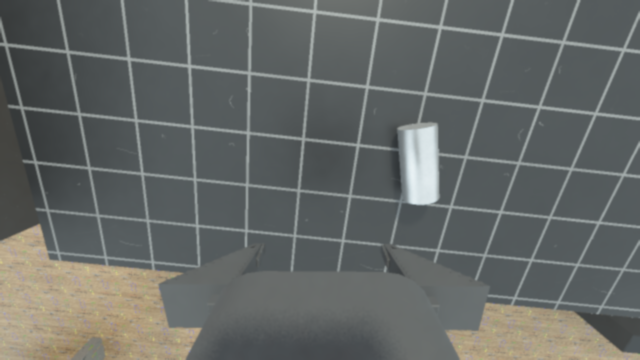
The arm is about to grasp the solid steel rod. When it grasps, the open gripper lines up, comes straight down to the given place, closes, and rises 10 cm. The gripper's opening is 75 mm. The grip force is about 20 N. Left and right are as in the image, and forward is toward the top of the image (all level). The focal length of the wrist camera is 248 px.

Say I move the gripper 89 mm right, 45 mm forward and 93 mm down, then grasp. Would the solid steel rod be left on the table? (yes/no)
no

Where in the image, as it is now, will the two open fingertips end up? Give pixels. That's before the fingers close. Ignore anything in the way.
(377, 151) and (457, 151)

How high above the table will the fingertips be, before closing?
16 mm

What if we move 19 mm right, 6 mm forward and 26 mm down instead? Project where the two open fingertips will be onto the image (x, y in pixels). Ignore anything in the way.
(297, 220) and (399, 220)

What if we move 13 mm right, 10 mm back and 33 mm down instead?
(291, 235) and (386, 235)

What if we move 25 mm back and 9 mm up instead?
(264, 288) and (380, 289)

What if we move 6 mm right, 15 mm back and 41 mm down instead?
(284, 234) and (375, 235)

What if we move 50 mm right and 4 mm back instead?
(342, 252) and (457, 253)

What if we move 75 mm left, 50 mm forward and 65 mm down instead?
(190, 151) and (278, 151)

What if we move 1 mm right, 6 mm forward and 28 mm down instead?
(274, 218) and (374, 219)

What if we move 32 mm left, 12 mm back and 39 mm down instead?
(238, 232) and (330, 232)
